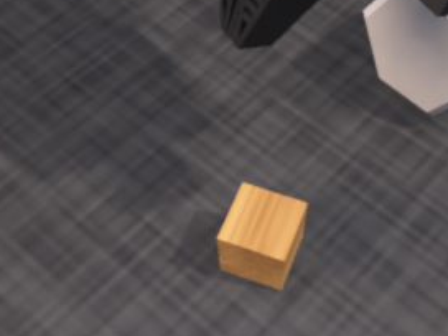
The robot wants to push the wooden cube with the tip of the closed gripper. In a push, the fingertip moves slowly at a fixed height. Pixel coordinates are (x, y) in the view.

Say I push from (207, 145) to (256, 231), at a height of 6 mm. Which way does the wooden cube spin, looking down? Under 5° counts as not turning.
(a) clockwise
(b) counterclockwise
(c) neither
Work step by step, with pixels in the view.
In the view, it goes mostly down.
The center of mass is at (262, 237). Projected to the push's height, it's at (262, 244).
The push's line passes through the center of mass.
Pushing down, through the center of mass, slides it with almost no turn.
Answer: c
